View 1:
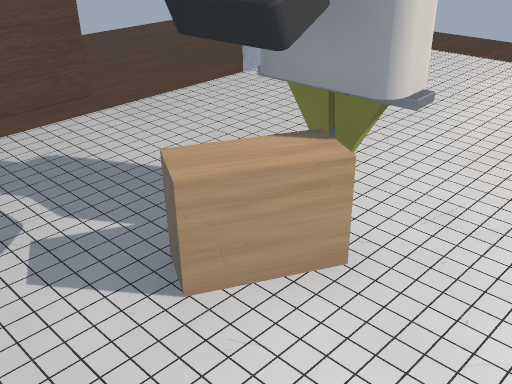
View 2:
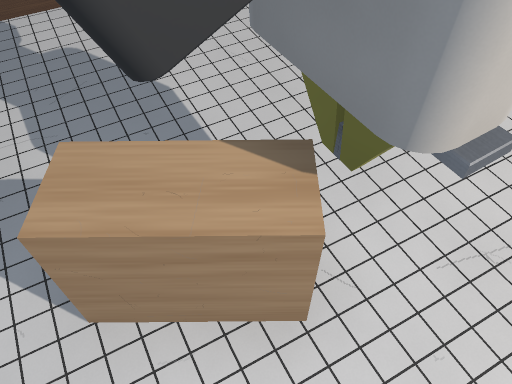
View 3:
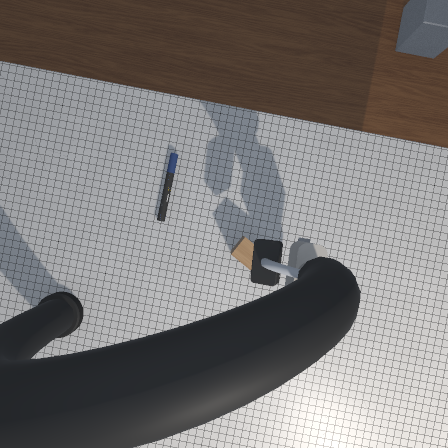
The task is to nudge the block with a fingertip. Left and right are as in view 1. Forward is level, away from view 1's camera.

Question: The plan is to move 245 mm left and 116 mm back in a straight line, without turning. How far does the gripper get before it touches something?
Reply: About 19 mm
